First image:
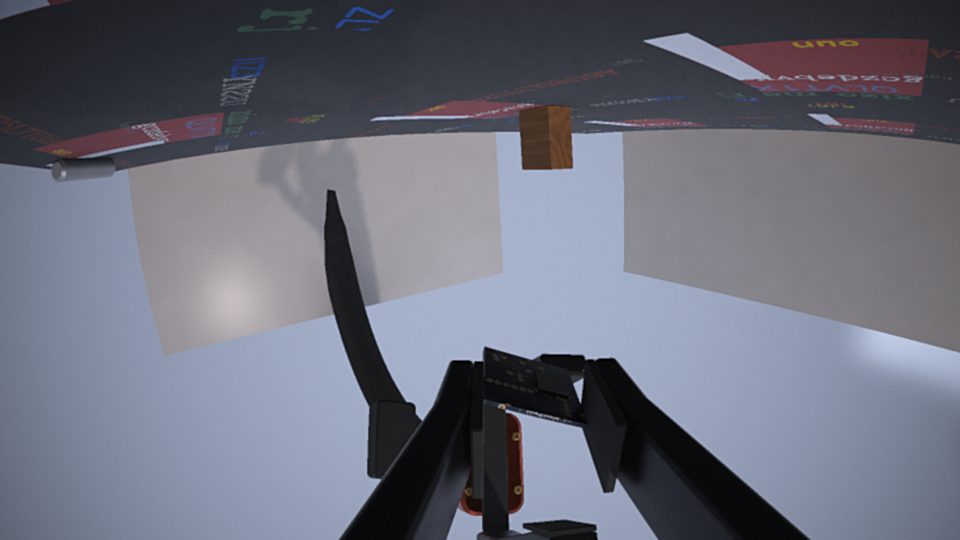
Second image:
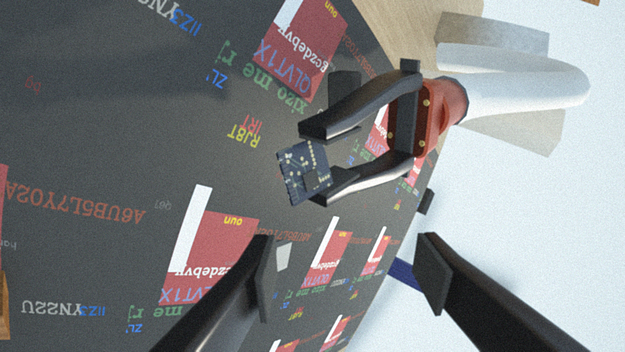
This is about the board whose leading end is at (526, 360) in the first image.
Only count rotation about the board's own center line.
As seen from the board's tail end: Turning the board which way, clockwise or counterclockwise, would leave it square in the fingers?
counterclockwise
